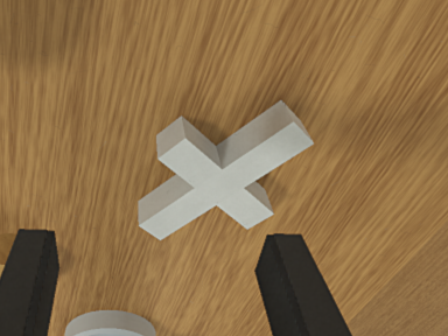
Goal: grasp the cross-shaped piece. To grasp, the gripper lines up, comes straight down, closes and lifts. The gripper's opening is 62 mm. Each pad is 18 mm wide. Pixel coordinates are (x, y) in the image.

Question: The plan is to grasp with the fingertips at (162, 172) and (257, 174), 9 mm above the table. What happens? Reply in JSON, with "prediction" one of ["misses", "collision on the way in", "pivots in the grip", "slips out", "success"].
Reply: {"prediction": "success"}
